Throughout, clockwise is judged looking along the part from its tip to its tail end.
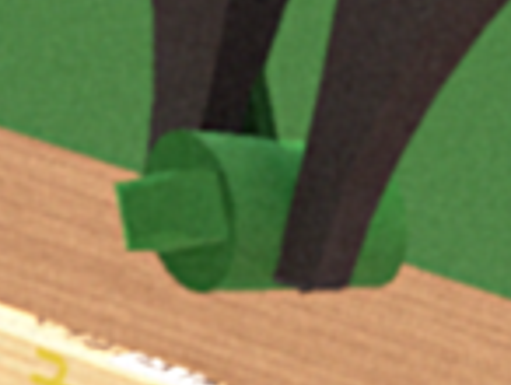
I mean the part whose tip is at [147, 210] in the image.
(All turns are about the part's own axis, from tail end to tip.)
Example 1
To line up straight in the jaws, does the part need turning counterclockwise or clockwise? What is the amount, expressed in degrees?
27° clockwise
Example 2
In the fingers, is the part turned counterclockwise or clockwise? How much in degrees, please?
27° counterclockwise
